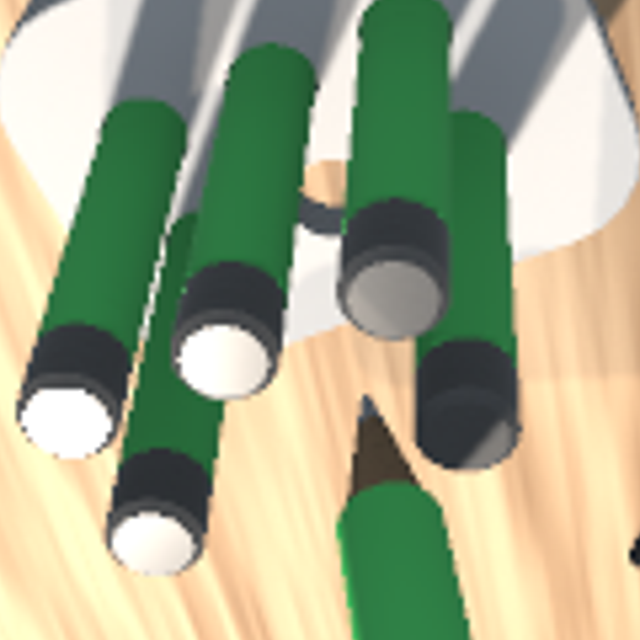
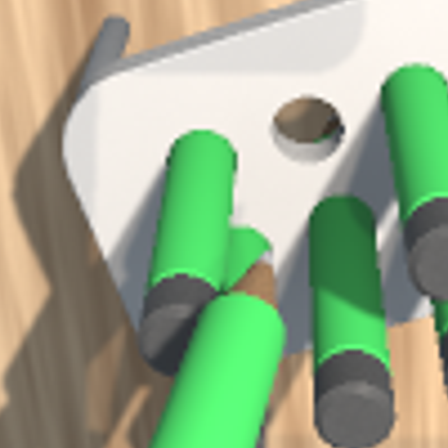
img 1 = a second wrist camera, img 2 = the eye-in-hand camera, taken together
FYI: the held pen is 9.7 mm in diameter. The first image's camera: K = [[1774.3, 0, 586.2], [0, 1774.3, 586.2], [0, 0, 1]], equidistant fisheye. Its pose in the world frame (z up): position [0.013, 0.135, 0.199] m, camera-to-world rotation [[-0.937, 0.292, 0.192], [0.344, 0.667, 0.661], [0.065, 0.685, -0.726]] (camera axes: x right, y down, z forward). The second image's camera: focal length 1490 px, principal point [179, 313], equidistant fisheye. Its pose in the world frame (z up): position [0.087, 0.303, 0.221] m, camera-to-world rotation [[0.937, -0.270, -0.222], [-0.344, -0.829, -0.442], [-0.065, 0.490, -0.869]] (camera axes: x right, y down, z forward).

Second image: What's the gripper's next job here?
Tilt the held pen's rear end 8° right, pivoting on its leading end. Shift the held pen 5.2 mm right. Then guide it straight in.
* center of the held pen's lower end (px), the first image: [366, 399]
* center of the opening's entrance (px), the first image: [332, 198]
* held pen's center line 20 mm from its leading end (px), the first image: [391, 532]
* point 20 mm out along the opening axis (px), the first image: [322, 296]
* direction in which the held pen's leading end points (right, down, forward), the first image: [-0.20, -0.67, 0.72]
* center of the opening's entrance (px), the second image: [307, 130]
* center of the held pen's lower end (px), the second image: [268, 253]
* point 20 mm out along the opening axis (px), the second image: [309, 188]
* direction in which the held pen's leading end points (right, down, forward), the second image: [0.20, -0.49, 0.85]
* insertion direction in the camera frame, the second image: [0.06, -0.49, 0.87]
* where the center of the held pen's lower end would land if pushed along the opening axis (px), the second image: [271, 130]
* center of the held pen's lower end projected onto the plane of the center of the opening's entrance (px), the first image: [378, 195]

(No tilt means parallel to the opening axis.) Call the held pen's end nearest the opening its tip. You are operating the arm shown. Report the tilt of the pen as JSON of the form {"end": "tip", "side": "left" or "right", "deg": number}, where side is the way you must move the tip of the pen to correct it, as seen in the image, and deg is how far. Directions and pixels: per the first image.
{"end": "tip", "side": "right", "deg": 8}

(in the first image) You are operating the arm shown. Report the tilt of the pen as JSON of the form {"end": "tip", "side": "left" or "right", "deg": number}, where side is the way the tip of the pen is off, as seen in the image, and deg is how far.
{"end": "tip", "side": "left", "deg": 8}
